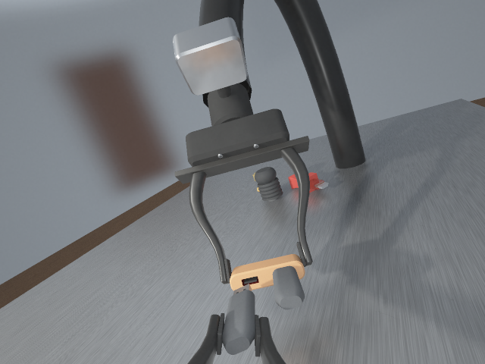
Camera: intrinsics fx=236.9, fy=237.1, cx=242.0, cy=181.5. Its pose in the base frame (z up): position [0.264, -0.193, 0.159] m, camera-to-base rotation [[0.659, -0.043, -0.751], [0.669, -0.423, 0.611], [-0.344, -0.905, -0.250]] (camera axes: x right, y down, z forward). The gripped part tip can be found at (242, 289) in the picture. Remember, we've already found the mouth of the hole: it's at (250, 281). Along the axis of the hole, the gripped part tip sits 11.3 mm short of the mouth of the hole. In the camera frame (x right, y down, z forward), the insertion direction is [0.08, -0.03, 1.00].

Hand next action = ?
Swing the gripped part's back end 2° left, pivoting on its tip. Turn it 11° clockwise, as seen from its back end. Move the gripped part 4.4 mm right and 1.8 mm towards the camera. Then push it straight in.

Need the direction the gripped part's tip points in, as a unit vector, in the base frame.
[-0.71, 0.67, -0.21]

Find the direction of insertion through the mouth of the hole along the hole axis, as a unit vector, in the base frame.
[-0.69, 0.68, -0.25]

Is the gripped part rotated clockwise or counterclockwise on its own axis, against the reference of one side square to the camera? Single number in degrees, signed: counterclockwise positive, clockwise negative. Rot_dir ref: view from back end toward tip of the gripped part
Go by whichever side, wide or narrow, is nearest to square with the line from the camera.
+31

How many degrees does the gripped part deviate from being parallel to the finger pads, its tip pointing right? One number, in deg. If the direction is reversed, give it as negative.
+3

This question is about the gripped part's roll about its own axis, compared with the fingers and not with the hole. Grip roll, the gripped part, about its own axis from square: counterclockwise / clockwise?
Counterclockwise
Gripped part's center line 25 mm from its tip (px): (240, 311)
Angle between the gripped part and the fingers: 4°
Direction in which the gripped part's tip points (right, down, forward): [0.05, -0.07, 1.00]
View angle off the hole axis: 24°
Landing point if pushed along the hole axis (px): (244, 282)
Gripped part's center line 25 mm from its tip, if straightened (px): (239, 310)
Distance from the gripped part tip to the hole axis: 4.7 mm
